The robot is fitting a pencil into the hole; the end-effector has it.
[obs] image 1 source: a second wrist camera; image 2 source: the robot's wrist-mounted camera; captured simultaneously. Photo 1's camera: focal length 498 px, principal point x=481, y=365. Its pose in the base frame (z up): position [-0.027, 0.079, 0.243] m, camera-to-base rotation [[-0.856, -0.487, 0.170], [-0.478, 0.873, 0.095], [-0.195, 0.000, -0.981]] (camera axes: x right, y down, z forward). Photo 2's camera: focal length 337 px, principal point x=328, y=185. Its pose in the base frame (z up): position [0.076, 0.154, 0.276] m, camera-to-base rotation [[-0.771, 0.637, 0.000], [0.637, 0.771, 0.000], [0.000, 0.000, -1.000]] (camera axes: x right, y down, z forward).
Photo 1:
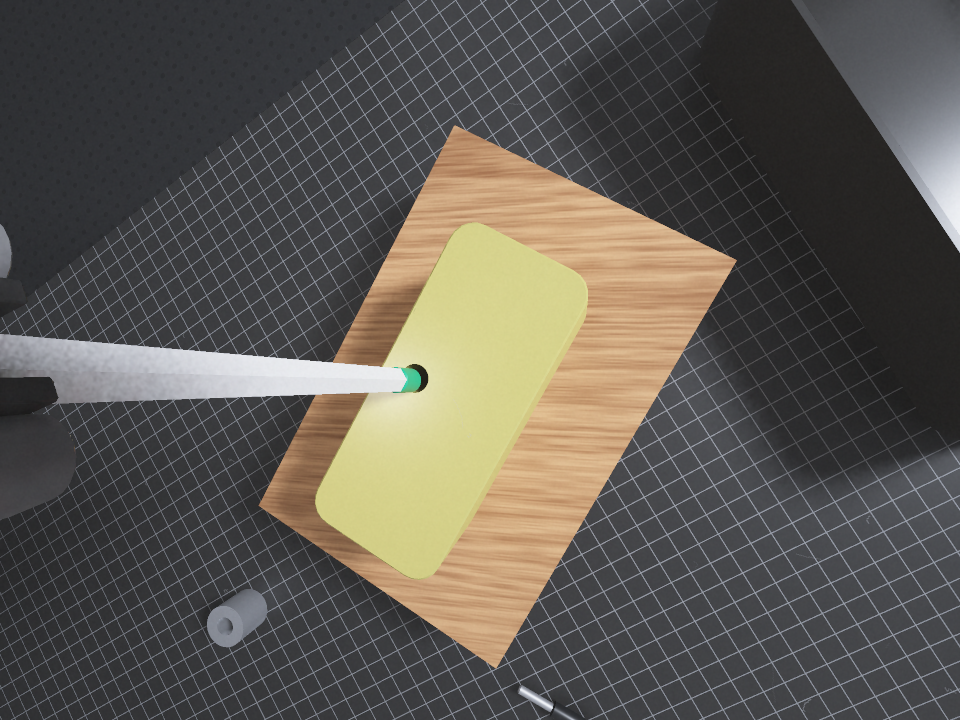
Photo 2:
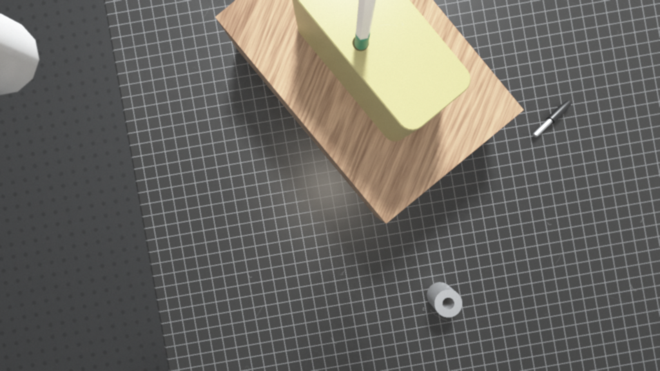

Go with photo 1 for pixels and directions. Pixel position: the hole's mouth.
x=414, y=378

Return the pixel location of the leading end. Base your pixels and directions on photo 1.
x=410, y=380

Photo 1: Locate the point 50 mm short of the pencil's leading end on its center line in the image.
x=326, y=378

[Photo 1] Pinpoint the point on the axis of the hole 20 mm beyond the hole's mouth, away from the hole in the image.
x=390, y=380

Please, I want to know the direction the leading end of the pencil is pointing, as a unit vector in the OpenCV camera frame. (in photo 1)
[0.21, 0.04, 0.98]

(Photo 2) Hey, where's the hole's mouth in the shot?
x=360, y=42

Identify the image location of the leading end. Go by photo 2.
x=361, y=43

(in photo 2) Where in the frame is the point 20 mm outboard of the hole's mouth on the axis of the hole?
x=364, y=24

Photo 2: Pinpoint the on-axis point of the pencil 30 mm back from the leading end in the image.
x=365, y=14

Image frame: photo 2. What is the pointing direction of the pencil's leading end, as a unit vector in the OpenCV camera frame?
[0.04, 0.00, 1.00]

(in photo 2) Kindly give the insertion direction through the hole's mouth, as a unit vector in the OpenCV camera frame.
[0.00, 0.00, 1.00]

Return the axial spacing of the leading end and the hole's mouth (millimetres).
1 mm

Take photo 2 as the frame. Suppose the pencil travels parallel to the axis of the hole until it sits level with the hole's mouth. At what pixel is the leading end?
x=361, y=44

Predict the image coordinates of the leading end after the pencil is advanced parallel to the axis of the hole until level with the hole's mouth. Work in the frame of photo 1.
x=412, y=380

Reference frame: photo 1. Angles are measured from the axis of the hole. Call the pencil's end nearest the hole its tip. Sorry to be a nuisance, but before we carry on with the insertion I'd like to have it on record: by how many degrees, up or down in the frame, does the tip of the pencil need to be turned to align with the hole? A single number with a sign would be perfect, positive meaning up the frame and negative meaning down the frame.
+2°

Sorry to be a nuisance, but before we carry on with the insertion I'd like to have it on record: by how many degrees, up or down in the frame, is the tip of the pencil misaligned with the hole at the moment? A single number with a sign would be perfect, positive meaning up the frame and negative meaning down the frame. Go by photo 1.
-2°

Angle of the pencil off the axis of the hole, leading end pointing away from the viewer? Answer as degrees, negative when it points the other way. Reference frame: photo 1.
-1

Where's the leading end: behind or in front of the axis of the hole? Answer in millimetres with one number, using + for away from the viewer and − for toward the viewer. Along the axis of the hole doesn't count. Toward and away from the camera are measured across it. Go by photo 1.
1
